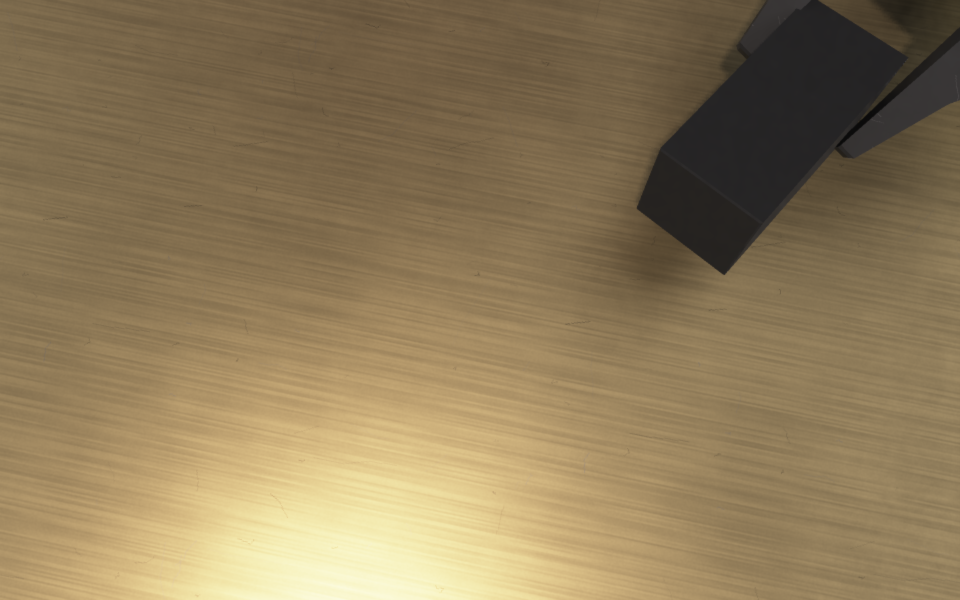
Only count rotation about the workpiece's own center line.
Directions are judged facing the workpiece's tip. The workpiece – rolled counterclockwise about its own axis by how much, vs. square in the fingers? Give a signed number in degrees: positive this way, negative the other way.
16

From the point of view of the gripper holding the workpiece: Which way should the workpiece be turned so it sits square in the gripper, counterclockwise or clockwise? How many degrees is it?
Counterclockwise, 16°

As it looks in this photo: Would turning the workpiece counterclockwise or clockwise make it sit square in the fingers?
Clockwise

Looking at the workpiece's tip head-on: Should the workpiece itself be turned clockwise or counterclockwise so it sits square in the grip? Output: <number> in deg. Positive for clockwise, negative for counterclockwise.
16
